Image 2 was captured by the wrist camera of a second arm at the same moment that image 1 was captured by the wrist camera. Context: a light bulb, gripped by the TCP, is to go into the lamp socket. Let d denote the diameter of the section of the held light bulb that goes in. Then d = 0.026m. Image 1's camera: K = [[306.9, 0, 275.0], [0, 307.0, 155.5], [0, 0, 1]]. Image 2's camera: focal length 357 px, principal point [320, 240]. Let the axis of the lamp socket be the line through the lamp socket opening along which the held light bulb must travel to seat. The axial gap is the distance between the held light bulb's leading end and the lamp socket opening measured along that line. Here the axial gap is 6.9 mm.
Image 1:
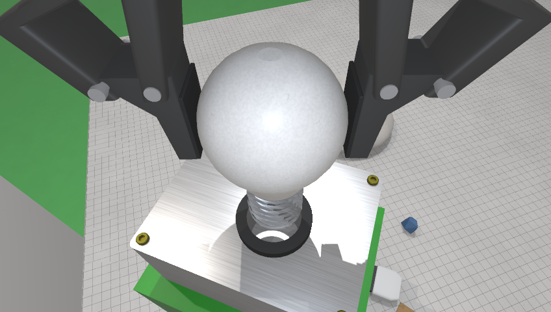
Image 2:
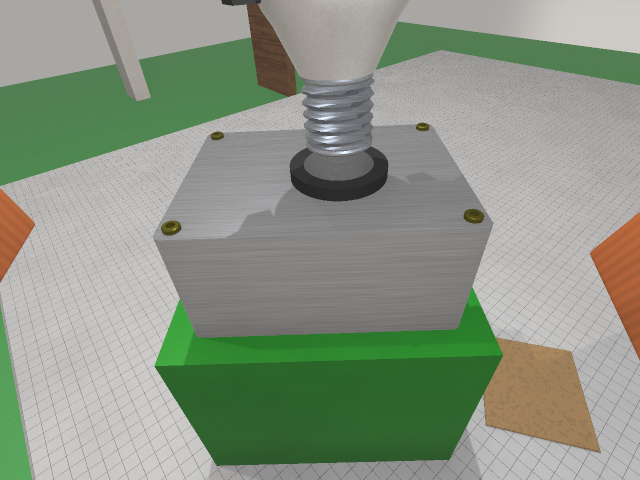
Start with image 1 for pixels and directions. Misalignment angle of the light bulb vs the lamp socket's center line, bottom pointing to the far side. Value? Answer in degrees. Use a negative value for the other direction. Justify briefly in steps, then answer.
If it were straight, the light bulb would be seen about 28° from end-on
It's seen about 31° from end-on
Its rear end leans 31 - 28 = 3° to the far side, so its bottom points to the near side
Answer: -3

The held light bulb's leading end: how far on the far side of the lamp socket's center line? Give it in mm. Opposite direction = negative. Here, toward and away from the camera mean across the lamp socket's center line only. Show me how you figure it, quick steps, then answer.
Image 1: bottom at [275, 206], lamp socket at [274, 215]
Image 2: bottom at [339, 144], lamp socket at [338, 162]
Let g be the gap along the axis, d the offset away from image 1's camera, and s the offset to the right in image 1
s ≈ 0.9 mm
In image 1 it looks 4.1 mm out along the axis: 0.44 g + 0.9 d - 0.01 s = 4.1
In image 2 it looks 6.8 mm out along the axis: 0.88 g + 0.42 d + 0.2 s = 6.8
Solving: g = 7.0 mm, d = 1.2 mm
Answer: 1.2

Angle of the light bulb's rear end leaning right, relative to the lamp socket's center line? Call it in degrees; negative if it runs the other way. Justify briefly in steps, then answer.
Bottom at [275, 206]
50 mm back along its center line: [273, 134]
If it were straight, that would be at [272, 141]
The difference has a component of 0.7 px right
At about 2.78 px/mm, that's 0.7 / 2.78 = 0.3 mm
Its rear end leans asin(0.3 / 50) = 0° that way
Answer: 0

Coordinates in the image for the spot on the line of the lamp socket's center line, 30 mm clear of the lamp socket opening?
[272, 184]

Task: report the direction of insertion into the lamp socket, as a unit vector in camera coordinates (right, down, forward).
[0.02, 0.60, 0.80]

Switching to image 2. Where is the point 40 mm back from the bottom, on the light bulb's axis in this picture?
[335, 23]

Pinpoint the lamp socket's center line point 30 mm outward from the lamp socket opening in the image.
[337, 82]

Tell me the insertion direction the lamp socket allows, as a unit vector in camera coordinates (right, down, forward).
[0.04, 0.77, 0.64]

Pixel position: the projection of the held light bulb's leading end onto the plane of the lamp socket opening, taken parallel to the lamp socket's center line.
[339, 160]

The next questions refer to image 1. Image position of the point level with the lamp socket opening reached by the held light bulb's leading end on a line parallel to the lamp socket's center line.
[275, 213]

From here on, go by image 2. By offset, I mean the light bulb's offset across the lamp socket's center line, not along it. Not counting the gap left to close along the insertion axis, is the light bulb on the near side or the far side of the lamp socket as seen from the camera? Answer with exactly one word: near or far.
far

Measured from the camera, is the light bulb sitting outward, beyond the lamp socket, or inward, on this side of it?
Outward
